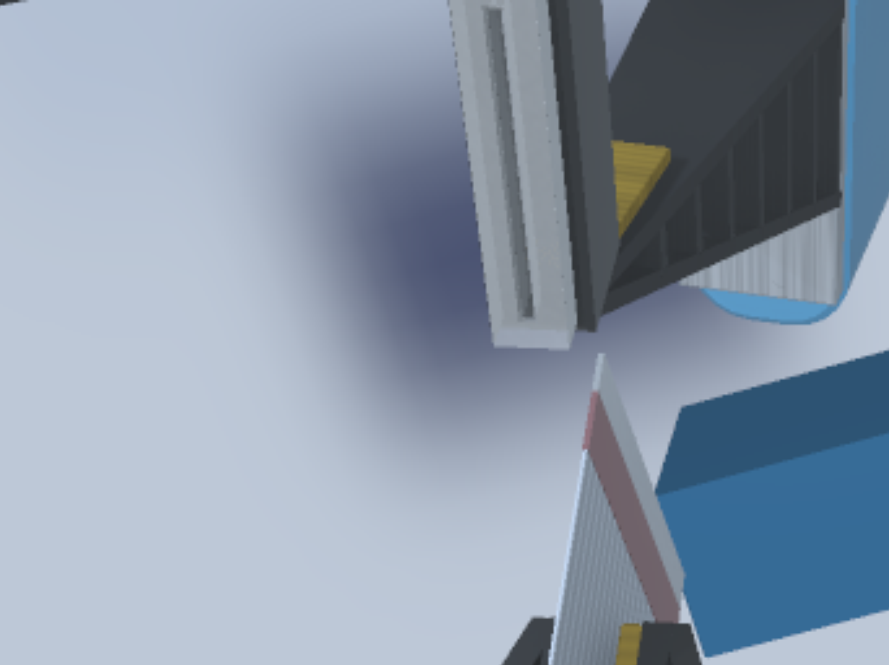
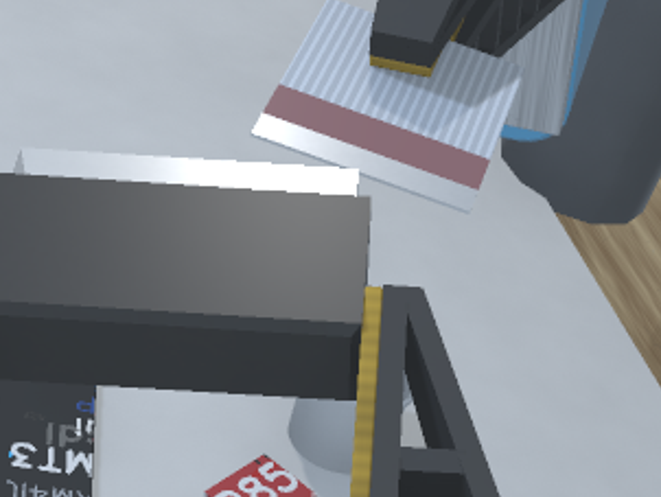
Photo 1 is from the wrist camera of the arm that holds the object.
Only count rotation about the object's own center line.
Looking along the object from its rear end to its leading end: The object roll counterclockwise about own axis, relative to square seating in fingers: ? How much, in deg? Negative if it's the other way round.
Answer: 10
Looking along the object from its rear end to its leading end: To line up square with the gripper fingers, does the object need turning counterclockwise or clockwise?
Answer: clockwise
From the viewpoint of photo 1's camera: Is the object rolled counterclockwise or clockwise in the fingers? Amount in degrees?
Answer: counterclockwise, 10°
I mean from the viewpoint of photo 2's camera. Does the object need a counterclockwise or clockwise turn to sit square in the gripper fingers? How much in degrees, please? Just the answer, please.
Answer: counterclockwise, 10°
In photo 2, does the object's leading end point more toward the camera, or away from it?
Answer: toward
